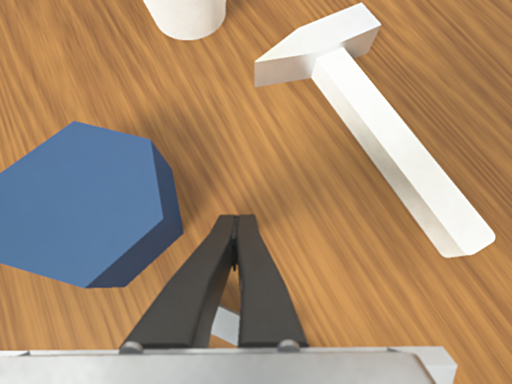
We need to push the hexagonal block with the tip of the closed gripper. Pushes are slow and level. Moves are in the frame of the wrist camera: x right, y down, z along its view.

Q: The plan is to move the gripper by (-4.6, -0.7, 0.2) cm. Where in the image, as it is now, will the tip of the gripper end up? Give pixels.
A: (158, 216)

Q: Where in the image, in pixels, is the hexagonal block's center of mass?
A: (100, 206)

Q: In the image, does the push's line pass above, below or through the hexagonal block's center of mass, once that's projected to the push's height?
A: Through it

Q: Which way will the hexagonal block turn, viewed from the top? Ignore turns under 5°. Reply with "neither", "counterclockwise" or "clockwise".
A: neither
